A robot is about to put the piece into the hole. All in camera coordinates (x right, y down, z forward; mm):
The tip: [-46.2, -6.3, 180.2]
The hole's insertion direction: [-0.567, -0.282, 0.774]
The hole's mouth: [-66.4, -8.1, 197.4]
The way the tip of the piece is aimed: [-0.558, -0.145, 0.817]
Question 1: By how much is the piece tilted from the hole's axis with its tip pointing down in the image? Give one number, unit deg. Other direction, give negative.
8
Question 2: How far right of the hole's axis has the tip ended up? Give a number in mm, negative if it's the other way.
7.1
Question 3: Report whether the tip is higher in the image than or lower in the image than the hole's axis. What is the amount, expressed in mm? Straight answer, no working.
higher, 4.3 mm
